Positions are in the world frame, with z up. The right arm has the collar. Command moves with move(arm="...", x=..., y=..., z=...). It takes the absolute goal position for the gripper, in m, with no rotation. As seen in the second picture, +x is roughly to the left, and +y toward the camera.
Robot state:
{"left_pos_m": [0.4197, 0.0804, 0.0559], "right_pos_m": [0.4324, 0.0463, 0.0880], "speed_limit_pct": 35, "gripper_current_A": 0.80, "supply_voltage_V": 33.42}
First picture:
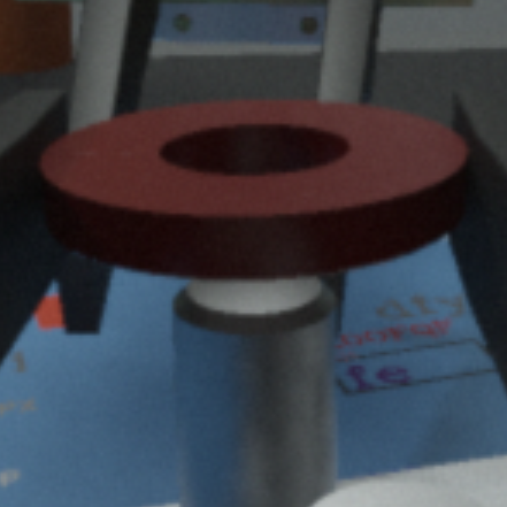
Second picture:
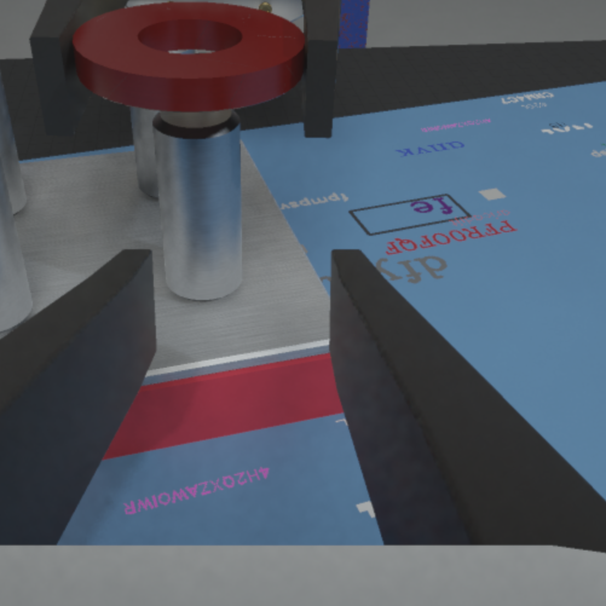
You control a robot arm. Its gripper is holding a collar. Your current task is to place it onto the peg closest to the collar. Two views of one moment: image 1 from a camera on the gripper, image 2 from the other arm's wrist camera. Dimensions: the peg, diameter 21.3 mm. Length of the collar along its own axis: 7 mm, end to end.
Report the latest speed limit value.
35%

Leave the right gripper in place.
move(arm="right", x=0.4324, y=0.0463, z=0.0880)
